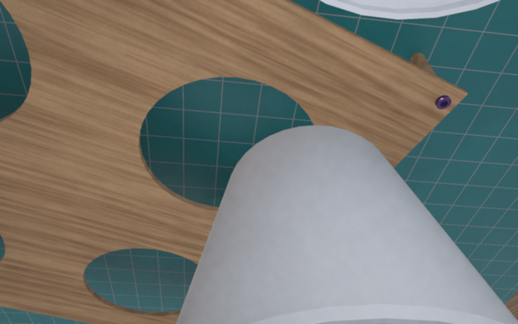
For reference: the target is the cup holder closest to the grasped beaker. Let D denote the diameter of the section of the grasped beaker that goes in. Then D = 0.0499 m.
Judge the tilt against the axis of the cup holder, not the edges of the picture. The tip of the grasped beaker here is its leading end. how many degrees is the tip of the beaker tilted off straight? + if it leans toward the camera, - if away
-8°
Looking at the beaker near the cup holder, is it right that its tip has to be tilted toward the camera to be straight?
Yes
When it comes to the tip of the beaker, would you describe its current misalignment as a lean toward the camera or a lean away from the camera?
Away
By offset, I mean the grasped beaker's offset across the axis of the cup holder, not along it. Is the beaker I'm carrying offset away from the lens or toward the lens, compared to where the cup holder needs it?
It's offset toward the lens.
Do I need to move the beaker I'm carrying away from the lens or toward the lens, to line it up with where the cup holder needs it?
I need to move it away from the lens.
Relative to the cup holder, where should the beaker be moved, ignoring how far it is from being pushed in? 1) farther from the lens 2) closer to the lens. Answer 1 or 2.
1
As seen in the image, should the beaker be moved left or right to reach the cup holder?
Left
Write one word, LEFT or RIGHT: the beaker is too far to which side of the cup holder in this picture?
RIGHT
